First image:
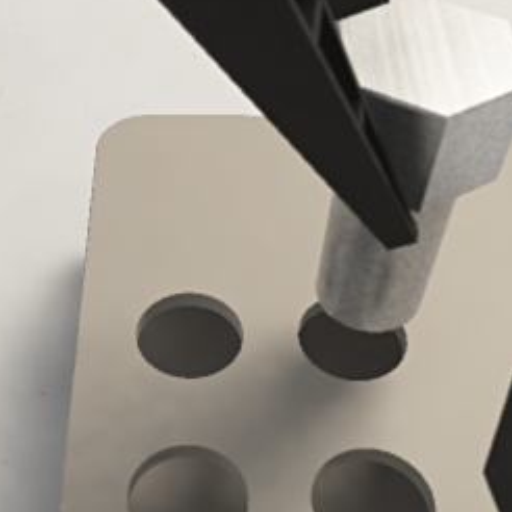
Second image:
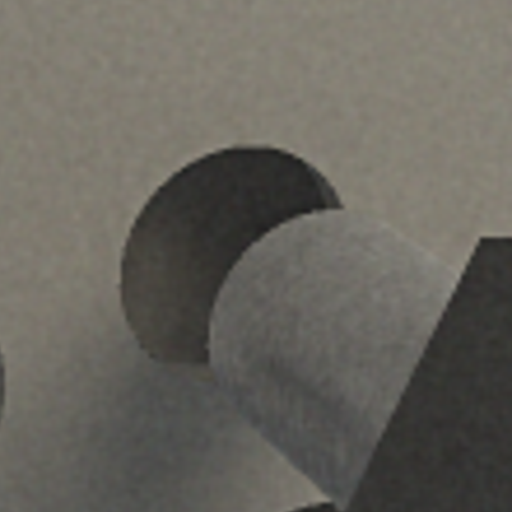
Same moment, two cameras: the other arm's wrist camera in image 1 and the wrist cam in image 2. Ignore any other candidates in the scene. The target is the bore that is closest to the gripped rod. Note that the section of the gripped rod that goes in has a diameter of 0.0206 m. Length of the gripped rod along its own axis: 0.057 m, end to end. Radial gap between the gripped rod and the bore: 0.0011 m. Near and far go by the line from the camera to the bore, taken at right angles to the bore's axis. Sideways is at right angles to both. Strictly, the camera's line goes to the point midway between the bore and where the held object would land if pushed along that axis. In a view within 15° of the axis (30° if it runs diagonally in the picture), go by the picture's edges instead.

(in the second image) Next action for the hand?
It's lined up and straight, so guide it straight in.

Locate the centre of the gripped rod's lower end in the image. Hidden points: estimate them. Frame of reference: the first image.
(366, 296)

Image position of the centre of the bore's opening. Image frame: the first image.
(352, 336)

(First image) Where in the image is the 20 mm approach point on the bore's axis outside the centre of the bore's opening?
(368, 273)

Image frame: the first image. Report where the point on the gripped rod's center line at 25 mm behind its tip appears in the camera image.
(390, 206)

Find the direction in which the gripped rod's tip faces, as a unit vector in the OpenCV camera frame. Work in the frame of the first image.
[0.02, 0.60, 0.80]

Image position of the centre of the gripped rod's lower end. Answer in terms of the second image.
(309, 316)

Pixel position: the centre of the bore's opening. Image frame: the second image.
(238, 266)

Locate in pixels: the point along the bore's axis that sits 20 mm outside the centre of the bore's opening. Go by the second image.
(337, 346)

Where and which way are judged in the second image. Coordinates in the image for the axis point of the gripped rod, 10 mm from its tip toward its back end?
(362, 359)

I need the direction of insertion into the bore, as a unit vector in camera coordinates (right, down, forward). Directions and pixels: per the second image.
[-0.51, -0.38, 0.77]

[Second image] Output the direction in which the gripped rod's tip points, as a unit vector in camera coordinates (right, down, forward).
[-0.51, -0.38, 0.77]

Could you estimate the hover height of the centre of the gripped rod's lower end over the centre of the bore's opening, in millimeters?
13

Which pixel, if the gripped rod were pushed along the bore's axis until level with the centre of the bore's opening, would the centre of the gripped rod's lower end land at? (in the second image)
(245, 265)

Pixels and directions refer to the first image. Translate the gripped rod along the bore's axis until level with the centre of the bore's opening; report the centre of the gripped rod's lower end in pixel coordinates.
(355, 336)
